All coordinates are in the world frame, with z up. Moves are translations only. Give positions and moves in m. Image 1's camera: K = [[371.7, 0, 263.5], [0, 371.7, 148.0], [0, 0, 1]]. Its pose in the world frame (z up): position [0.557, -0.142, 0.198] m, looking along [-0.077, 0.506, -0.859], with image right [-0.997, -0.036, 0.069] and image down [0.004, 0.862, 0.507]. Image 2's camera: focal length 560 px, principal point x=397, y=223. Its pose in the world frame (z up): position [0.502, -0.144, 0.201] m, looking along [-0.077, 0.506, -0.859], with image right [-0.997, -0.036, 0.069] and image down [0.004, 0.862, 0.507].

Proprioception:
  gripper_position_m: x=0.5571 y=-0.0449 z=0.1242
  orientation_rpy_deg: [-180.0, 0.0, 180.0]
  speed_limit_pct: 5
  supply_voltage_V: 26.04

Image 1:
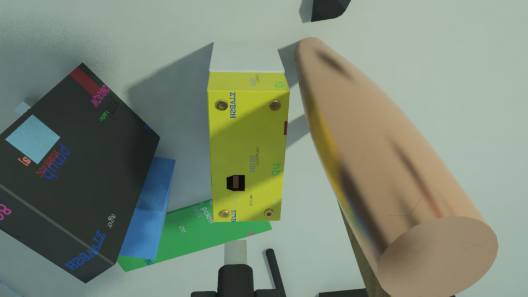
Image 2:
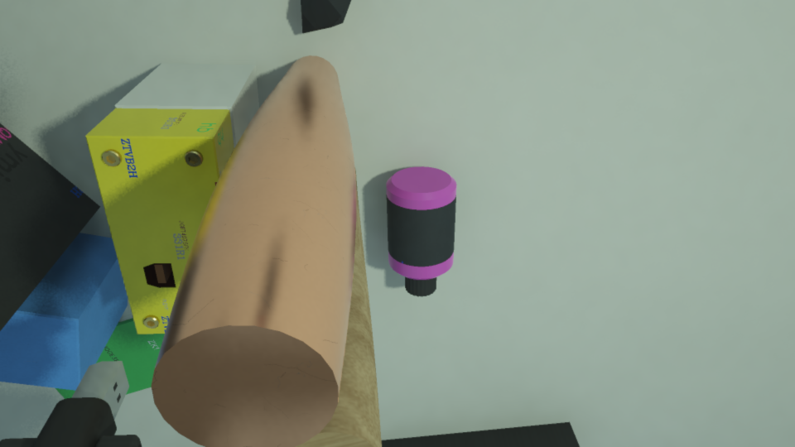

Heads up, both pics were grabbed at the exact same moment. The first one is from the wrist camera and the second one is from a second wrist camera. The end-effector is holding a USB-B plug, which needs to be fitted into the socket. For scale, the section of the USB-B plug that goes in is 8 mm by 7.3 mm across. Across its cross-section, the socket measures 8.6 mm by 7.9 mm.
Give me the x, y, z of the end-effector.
x=0.5571 y=-0.0449 z=0.1242
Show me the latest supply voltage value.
26.04 V
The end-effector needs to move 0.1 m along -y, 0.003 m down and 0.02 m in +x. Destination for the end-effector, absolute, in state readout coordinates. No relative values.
x=0.5771 y=-0.1449 z=0.1212
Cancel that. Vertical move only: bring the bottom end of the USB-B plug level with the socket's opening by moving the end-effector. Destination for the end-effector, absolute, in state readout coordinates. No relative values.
x=0.5571 y=-0.0449 z=0.0867
